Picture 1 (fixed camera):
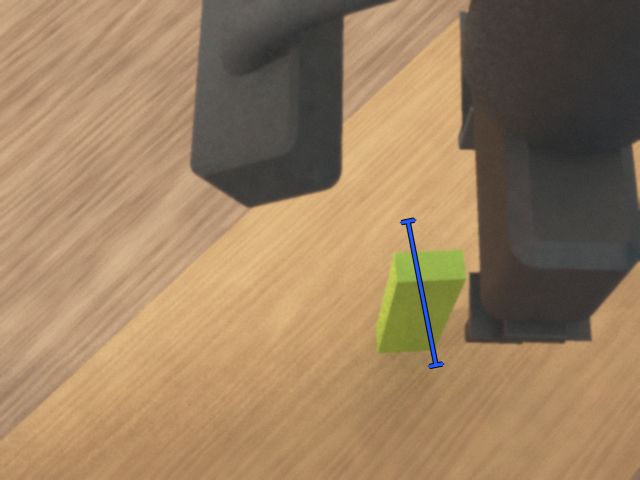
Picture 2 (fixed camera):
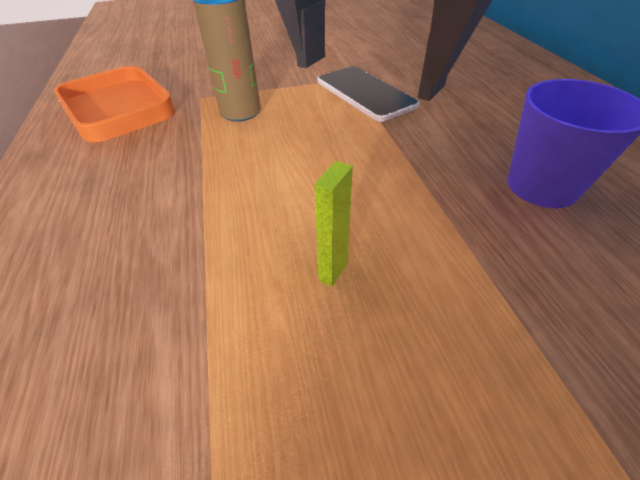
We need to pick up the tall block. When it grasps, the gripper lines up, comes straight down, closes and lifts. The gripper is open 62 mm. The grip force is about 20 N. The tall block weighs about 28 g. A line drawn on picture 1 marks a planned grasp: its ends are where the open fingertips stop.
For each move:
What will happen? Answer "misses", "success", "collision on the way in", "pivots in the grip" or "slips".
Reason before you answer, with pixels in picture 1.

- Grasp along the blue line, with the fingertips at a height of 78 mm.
Open fingertips: [408, 221] and [435, 365]
Way in: clear.
The fingers overlap it by 19 mm from their tips.
Width at the pads: 13 mm
Once gripped, the pads press on it head-on.
Weight: about 28 g
Center of mass: [416, 306], 2 mm horizontally from the middle of where it's gripped
The pads can hold that.
Answer: success
